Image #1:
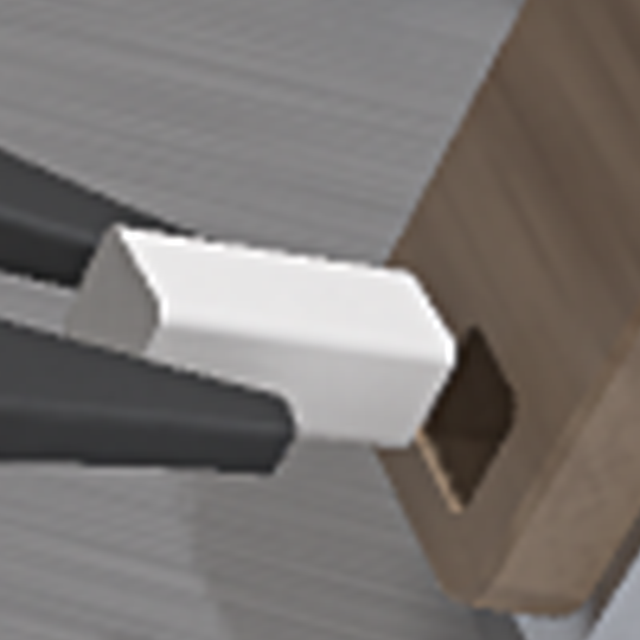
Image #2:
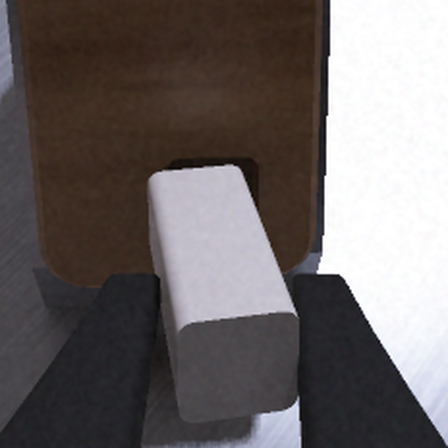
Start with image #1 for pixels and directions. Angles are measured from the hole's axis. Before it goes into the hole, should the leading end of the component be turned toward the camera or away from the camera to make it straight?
toward

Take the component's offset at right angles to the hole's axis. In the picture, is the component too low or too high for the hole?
It's too high in the picture.

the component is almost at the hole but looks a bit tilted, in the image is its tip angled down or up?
its tip is angled up.

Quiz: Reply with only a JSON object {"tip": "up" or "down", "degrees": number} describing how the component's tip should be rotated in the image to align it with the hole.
{"tip": "down", "degrees": 3}
